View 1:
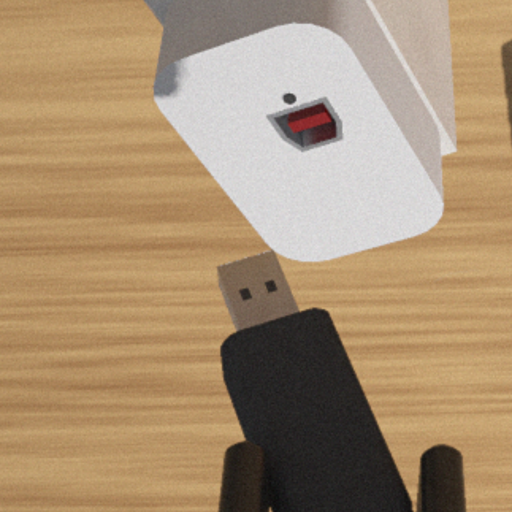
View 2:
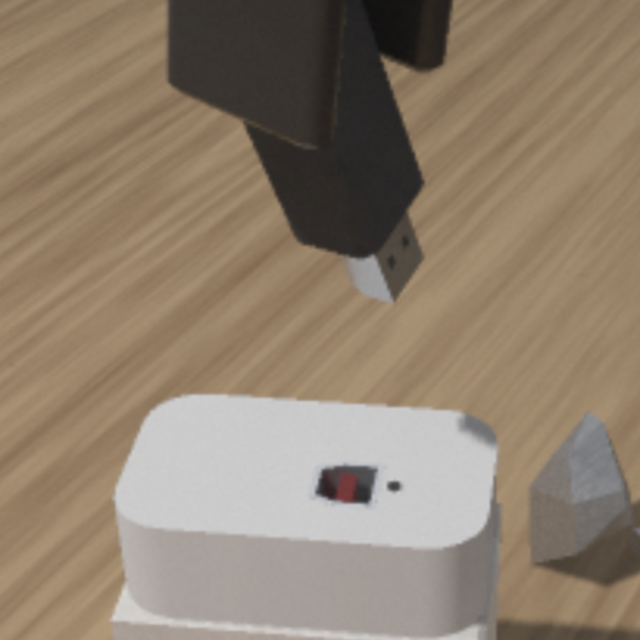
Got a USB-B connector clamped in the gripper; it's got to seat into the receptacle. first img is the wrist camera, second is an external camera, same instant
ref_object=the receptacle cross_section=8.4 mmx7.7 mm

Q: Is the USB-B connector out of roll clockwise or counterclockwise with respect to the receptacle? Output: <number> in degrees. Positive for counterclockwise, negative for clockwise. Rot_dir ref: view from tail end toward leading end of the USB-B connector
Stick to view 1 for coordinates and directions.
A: -25
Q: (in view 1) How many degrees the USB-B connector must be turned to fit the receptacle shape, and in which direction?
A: 25° counterclockwise
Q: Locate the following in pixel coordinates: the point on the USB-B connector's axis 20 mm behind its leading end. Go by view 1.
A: (295, 394)
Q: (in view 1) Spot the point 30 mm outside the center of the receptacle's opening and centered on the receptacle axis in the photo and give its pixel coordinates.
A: (301, 282)
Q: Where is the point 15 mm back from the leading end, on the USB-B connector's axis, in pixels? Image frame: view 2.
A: (353, 194)
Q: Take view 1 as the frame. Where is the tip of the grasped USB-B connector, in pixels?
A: (245, 272)
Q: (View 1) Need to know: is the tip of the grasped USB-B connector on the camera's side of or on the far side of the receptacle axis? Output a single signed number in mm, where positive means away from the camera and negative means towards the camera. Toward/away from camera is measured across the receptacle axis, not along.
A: -1.5
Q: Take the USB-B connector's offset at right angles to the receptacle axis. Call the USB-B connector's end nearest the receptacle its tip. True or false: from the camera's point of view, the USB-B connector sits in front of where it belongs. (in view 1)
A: True
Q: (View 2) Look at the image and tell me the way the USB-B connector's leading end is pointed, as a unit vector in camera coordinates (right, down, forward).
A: [0.24, 0.54, 0.81]
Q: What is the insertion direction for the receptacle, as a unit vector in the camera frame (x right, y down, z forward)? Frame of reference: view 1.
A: [0.00, -0.74, 0.67]
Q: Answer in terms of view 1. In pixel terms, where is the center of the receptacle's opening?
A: (309, 126)
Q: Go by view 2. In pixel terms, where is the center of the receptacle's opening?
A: (346, 483)
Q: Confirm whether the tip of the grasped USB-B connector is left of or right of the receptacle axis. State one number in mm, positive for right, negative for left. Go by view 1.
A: -7.6
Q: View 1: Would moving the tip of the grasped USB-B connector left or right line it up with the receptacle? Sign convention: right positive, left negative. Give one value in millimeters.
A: 7.6
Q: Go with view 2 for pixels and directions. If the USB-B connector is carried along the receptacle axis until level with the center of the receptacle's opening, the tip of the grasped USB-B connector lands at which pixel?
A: (388, 461)
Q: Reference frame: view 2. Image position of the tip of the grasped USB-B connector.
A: (385, 275)
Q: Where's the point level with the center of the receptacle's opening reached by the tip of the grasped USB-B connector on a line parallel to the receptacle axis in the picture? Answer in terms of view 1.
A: (259, 115)
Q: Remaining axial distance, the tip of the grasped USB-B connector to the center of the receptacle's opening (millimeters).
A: 30.0 mm
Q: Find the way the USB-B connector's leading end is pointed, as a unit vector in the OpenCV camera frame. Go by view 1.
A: [-0.37, -0.73, 0.57]
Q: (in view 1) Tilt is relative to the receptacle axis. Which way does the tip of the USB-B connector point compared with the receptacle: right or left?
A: Left
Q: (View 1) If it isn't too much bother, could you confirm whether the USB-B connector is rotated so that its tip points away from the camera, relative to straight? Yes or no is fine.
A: No
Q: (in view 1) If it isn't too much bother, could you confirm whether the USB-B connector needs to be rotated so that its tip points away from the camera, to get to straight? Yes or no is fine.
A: Yes
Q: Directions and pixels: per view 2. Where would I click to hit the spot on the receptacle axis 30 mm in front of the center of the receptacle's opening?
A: (339, 296)
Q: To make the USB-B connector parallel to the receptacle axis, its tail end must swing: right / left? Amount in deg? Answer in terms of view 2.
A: 15 deg right
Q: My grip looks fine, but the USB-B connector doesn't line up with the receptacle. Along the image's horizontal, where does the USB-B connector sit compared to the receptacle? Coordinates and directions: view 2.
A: To the right of it.
